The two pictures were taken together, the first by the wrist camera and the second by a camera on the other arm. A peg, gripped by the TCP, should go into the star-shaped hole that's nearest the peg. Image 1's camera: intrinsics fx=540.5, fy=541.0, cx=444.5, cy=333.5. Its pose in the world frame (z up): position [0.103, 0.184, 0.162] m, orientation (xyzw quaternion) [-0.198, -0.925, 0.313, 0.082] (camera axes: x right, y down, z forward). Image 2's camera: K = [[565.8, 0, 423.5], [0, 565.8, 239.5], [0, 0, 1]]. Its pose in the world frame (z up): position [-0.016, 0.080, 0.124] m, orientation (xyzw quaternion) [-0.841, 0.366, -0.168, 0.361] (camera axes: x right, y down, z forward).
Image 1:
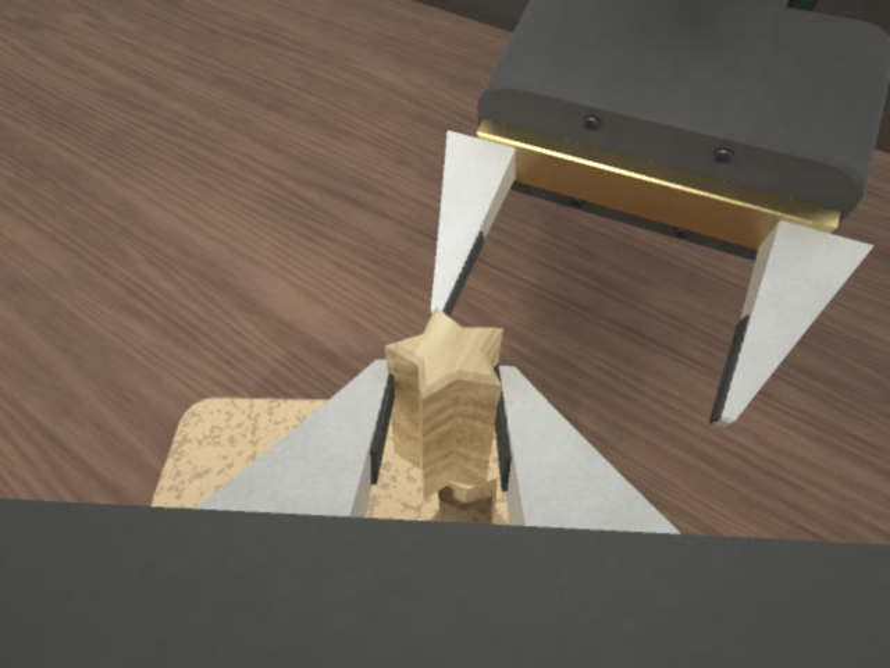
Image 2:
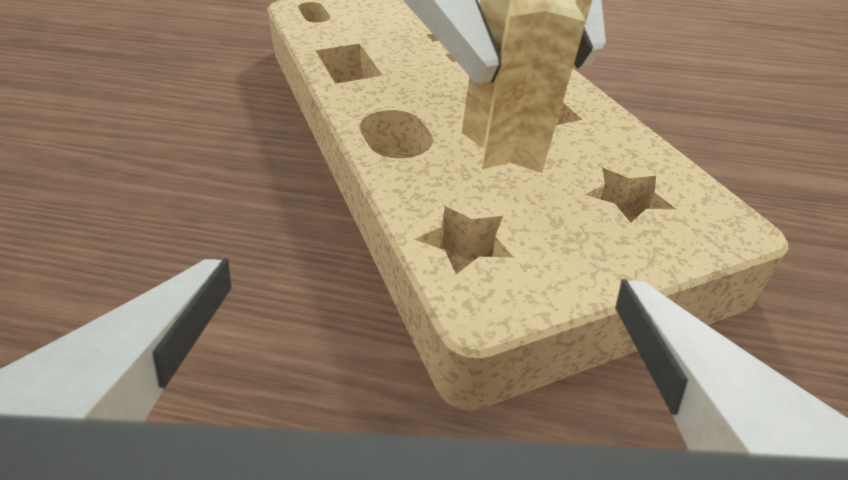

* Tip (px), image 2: x=507, y=148
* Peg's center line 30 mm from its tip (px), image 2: x=534, y=24
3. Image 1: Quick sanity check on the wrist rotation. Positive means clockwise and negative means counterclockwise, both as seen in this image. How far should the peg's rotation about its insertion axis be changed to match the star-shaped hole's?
-23°
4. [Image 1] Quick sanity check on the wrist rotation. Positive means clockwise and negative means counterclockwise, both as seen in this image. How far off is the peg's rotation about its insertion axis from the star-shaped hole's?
23°
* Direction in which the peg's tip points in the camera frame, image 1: [-0.02, 0.69, 0.73]
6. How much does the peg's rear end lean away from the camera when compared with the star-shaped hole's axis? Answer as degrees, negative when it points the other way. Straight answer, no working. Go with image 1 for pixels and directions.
6
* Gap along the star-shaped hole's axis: 28.3 mm
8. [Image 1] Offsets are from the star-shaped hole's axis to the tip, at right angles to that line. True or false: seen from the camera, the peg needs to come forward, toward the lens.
True
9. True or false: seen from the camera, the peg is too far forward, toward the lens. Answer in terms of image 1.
False
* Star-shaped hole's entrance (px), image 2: x=466, y=237
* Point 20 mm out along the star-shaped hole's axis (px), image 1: x=473, y=488
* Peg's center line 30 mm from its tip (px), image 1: x=448, y=372
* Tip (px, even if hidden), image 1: x=444, y=459
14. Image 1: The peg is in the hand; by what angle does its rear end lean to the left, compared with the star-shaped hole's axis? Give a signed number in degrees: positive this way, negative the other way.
1
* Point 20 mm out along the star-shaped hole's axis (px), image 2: x=472, y=176
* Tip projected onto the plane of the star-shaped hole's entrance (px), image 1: x=441, y=505
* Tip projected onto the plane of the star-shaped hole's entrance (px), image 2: x=494, y=239
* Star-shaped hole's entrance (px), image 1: x=467, y=518
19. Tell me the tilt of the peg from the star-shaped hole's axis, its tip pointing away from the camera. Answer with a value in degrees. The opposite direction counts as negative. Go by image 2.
5
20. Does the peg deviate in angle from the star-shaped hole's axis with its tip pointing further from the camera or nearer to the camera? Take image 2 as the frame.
Further
